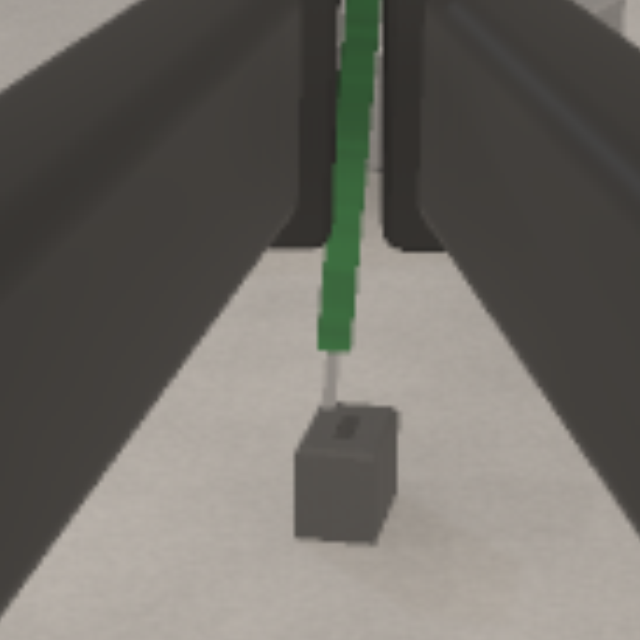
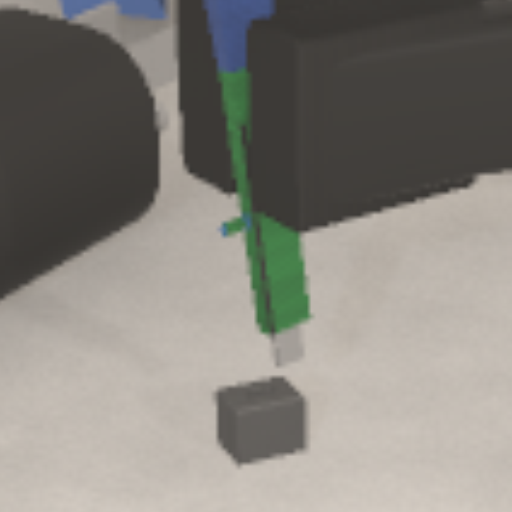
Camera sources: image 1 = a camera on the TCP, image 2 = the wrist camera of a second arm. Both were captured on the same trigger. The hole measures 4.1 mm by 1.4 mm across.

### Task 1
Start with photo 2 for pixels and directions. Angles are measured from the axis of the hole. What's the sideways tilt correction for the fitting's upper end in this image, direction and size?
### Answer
Right, 7.0°

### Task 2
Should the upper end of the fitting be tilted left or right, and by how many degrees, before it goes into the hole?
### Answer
Right, 7.0 degrees

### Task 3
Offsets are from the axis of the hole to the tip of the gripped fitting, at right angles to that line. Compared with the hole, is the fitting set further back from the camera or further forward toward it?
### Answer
Further back

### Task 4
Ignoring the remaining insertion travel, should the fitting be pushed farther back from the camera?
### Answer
No.

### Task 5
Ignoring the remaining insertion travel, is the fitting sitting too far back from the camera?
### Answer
Yes.

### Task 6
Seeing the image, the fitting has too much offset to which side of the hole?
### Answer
The right
